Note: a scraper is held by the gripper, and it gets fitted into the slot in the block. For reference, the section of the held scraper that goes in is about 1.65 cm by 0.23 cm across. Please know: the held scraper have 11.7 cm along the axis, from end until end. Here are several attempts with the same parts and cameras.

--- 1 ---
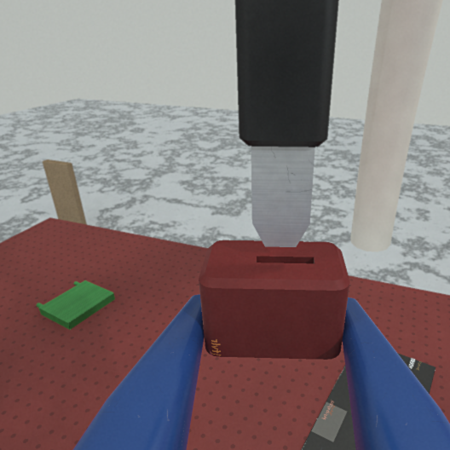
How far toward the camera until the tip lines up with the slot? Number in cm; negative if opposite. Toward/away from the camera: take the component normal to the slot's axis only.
-0.24
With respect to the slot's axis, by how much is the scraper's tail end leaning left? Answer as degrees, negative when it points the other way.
0
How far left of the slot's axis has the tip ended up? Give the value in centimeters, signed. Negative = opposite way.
0.16
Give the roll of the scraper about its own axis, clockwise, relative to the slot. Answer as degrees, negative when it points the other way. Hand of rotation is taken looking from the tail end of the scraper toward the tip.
1
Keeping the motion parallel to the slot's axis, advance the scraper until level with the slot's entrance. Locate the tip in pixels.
[279, 263]

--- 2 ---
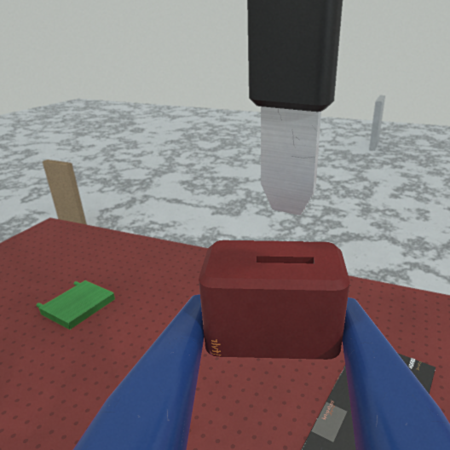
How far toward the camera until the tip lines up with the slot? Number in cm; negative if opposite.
0.50
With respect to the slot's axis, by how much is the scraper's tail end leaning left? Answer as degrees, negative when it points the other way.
0
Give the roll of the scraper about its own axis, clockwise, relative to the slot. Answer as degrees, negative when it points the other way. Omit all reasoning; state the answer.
24
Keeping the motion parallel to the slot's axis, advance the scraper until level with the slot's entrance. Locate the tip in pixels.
[285, 251]

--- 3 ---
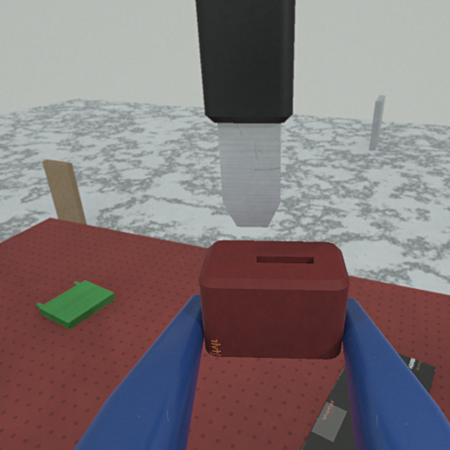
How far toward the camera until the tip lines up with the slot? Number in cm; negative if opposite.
0.05
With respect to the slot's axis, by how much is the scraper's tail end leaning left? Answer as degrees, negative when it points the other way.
1
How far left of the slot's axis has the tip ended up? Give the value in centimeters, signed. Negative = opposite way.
1.01
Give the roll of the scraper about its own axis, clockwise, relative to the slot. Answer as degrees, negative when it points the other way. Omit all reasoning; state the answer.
2
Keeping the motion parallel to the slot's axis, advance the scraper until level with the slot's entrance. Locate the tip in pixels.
[253, 258]

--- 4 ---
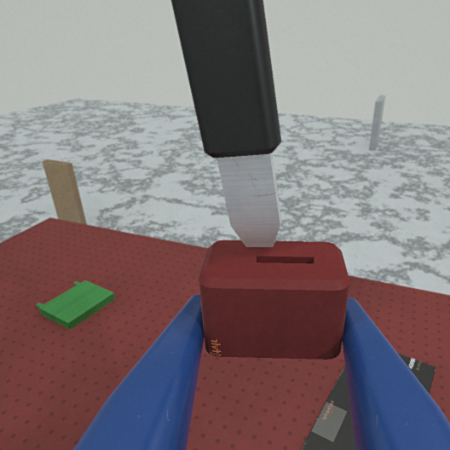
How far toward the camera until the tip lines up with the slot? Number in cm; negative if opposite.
0.65
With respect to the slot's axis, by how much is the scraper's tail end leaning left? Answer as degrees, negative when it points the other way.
9
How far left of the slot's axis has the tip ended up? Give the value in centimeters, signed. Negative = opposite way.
0.81
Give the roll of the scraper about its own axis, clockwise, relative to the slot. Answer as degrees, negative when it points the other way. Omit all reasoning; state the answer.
14
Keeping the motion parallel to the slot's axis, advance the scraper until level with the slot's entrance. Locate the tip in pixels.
[259, 248]

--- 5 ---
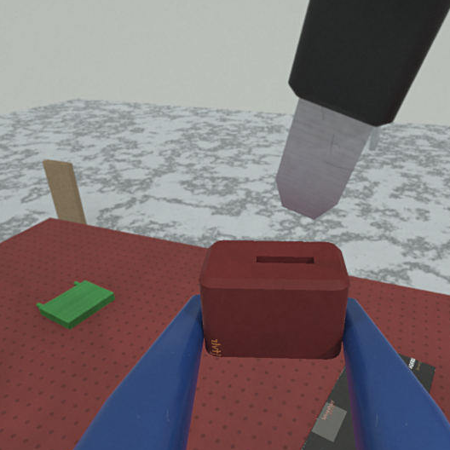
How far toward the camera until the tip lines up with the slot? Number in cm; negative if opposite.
-0.94
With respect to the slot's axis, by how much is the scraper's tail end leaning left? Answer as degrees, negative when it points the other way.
-13
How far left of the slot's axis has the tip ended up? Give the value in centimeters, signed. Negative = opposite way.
-0.32
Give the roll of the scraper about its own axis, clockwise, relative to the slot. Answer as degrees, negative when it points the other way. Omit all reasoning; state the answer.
17
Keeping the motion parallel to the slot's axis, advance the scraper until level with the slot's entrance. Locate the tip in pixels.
[295, 277]

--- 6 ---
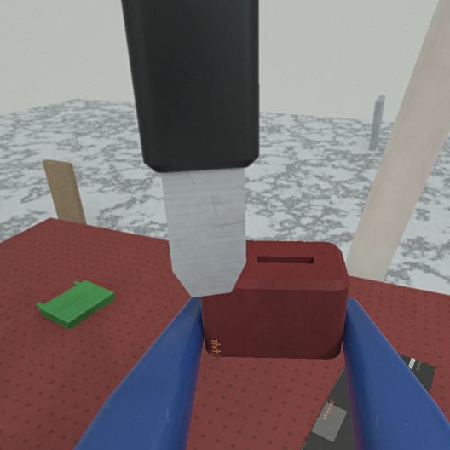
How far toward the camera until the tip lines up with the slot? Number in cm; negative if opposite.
-2.77
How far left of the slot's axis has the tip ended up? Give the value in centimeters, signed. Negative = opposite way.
1.99
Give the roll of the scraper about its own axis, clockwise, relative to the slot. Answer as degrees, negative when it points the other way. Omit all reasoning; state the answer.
-16
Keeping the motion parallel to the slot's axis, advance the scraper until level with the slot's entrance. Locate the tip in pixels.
[213, 321]

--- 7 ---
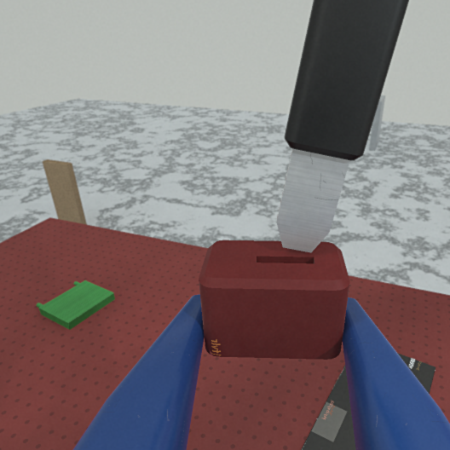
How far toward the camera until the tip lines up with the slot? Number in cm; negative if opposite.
0.31
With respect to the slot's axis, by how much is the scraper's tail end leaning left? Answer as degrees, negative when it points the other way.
-11
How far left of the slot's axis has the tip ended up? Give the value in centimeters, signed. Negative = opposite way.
-0.35
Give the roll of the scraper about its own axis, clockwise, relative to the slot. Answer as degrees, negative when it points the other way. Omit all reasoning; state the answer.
0
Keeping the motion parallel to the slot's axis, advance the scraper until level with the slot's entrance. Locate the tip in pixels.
[296, 255]

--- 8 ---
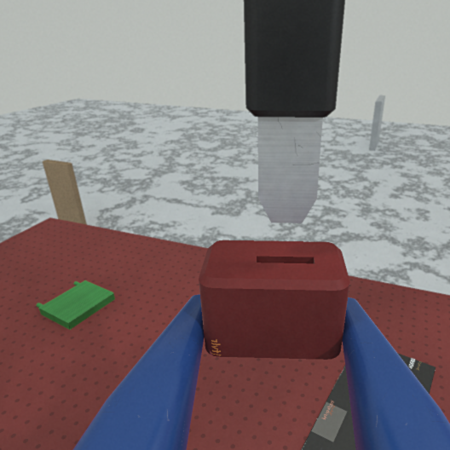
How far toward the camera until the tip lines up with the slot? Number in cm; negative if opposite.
0.00
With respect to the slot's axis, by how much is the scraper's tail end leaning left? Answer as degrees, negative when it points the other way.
0
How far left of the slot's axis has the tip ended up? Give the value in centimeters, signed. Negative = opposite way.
0.00
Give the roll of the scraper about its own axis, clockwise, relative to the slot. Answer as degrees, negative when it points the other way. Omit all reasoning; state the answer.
0
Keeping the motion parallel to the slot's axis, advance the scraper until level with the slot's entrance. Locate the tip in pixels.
[285, 259]
